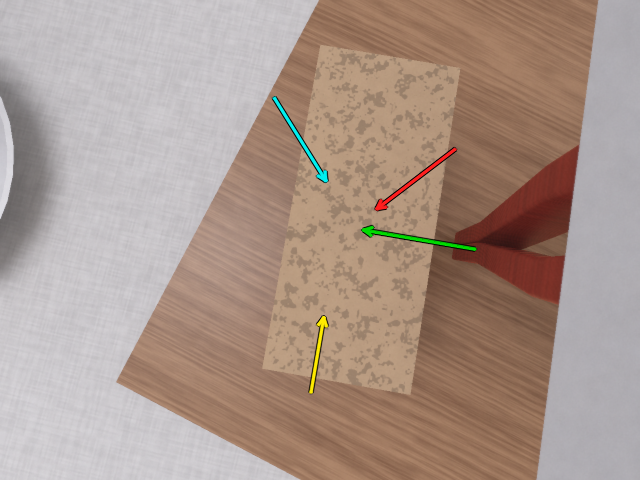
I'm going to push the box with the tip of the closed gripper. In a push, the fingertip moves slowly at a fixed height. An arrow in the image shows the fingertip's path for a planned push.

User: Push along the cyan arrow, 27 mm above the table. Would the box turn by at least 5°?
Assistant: Yes.

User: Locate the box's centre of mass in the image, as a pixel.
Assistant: (355, 224)
